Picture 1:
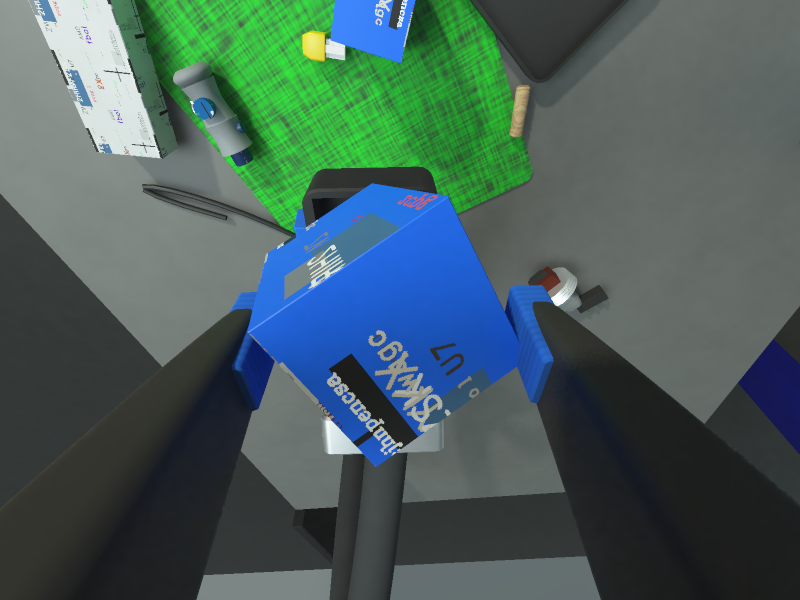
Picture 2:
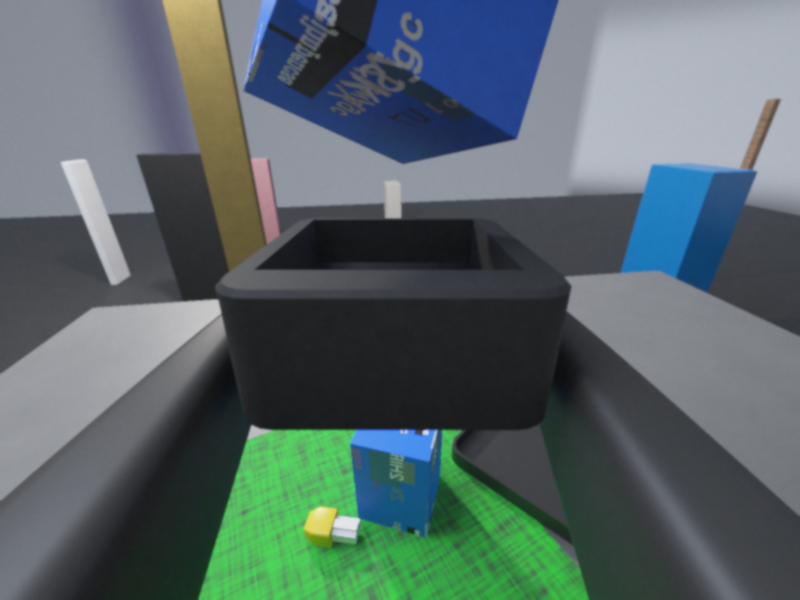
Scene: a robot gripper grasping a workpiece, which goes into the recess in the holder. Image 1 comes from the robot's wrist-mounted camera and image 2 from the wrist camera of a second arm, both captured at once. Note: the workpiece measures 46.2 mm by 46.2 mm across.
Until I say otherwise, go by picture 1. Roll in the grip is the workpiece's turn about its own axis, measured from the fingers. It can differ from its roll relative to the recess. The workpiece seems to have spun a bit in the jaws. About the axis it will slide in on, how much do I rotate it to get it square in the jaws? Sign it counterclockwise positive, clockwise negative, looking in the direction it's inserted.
-30°
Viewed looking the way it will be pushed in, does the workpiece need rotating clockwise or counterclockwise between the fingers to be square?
clockwise
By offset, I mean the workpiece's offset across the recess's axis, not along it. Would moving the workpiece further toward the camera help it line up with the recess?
No
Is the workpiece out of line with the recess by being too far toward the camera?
Yes
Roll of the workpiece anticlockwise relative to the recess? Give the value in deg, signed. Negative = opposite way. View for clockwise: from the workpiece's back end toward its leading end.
27
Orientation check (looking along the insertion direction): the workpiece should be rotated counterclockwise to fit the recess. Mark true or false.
False
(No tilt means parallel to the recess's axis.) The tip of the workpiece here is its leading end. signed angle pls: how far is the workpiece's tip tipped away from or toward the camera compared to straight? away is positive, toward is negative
+20°
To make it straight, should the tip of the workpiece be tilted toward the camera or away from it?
The tip should be tilted 20° toward the camera.
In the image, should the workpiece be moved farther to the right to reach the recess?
Yes
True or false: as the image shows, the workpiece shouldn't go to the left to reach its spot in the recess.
True
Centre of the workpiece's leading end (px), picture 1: (354,268)
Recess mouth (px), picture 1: (371,246)
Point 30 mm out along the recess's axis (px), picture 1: (368,284)
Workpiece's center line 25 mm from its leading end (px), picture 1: (367,287)
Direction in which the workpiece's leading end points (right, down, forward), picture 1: [-0.29, -0.34, 0.90]
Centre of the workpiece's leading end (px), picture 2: (366,113)
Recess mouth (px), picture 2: (391,238)
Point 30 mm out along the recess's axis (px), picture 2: (390,90)
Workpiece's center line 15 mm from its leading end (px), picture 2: (384,42)
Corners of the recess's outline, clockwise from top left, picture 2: (253,270), (313,219), (473,219), (524,270)
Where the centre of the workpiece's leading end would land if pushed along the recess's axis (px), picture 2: (370,233)
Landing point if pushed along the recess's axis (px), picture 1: (358,236)
